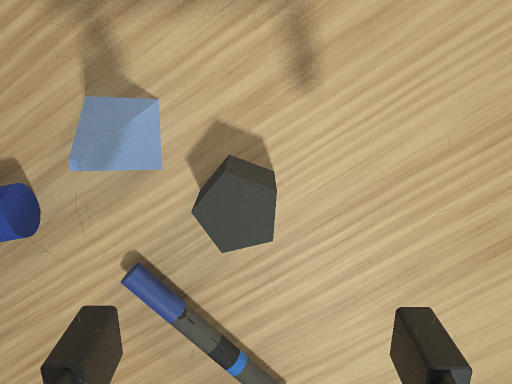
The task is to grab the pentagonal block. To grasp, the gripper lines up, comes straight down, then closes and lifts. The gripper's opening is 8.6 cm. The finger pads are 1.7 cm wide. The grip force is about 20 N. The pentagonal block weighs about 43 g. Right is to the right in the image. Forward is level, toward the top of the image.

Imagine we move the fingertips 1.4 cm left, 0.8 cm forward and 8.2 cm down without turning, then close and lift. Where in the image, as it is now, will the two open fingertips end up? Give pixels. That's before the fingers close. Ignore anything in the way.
[144, 210] and [315, 210]

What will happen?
The fingers miss it, and close on air.
